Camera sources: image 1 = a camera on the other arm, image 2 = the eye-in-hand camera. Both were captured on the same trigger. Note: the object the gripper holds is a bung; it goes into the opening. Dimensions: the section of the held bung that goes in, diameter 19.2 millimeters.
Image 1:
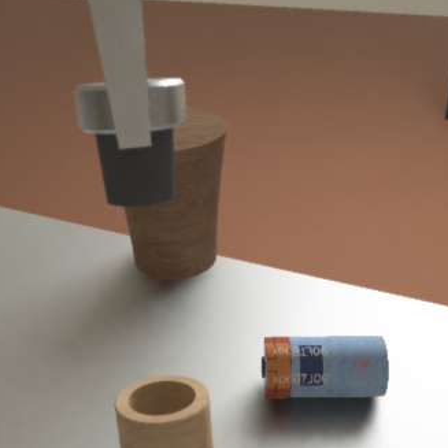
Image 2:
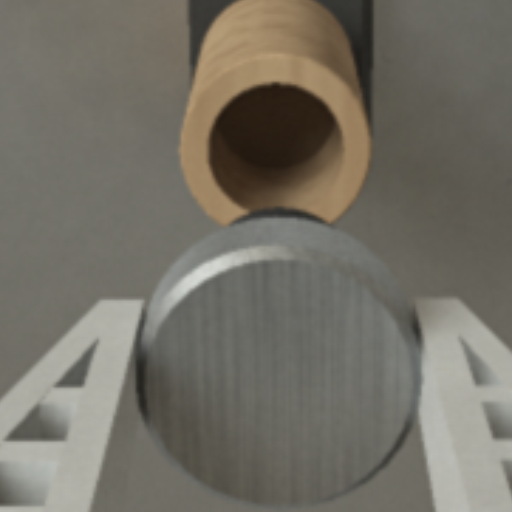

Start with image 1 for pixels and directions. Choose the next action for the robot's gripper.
It's lined up and straight, so guide it straight in.
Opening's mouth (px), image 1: (162, 397)
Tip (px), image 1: (141, 198)
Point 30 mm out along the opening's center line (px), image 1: (152, 303)
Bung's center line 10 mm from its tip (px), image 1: (137, 160)
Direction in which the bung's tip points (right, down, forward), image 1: [0.06, 0.93, 0.36]
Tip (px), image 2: (279, 284)
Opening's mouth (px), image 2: (275, 150)
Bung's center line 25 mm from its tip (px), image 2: (278, 370)
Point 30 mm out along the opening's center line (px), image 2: (275, 208)
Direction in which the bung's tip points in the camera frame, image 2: [0.03, -0.39, 0.92]
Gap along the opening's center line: 60 mm
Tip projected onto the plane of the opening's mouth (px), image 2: (278, 150)
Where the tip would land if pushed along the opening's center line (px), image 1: (162, 398)
